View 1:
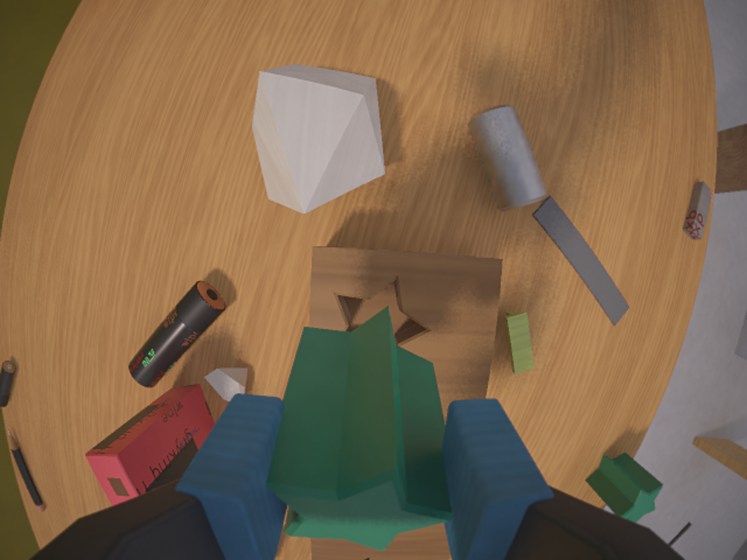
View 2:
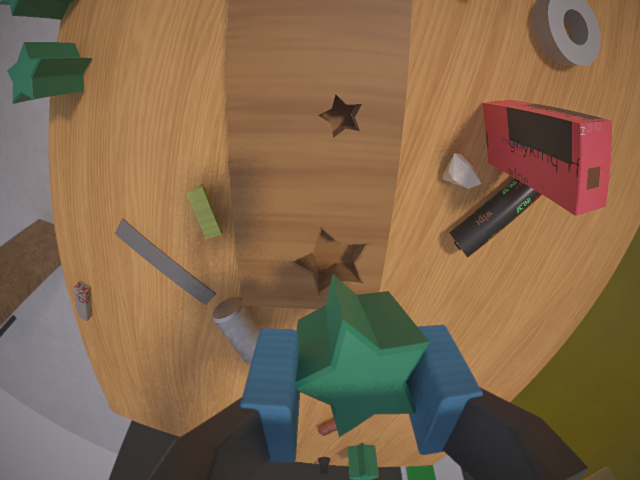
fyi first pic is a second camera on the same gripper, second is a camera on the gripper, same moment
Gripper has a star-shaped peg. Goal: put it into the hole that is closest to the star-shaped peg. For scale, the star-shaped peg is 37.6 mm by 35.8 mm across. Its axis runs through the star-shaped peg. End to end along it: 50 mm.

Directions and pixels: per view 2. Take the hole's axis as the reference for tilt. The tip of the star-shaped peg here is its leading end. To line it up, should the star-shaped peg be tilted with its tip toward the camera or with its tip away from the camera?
Tilt it 21.1° with its tip toward the camera.
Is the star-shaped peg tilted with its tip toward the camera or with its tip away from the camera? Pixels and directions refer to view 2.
It's tilted 21.1° with its tip away from the camera.
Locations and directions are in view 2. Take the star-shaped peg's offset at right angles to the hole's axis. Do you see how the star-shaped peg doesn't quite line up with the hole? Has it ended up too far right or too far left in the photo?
It's ended up too far right.
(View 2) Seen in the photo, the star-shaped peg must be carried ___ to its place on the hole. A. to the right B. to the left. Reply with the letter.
B
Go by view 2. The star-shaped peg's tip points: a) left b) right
a
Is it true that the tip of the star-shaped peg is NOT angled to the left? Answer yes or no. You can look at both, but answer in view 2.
no
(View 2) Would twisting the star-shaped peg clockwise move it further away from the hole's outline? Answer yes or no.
No
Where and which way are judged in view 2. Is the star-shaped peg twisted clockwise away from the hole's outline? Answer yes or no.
No
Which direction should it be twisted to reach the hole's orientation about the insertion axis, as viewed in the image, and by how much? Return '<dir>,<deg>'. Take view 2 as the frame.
clockwise,2.3
